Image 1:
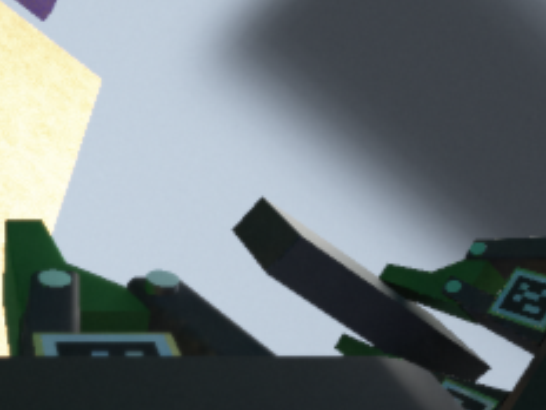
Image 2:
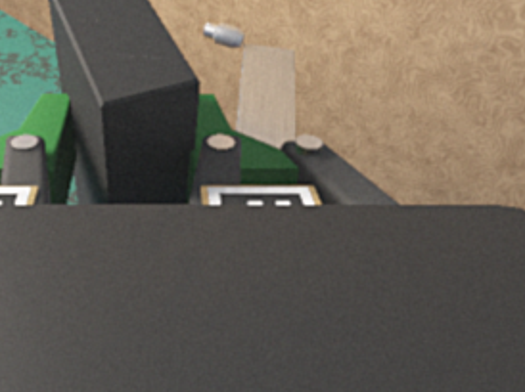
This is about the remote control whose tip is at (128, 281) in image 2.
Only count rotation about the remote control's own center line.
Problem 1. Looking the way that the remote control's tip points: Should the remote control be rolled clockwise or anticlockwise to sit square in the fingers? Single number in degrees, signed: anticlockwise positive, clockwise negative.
-20
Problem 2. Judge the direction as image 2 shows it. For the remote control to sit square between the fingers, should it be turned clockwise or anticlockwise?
clockwise
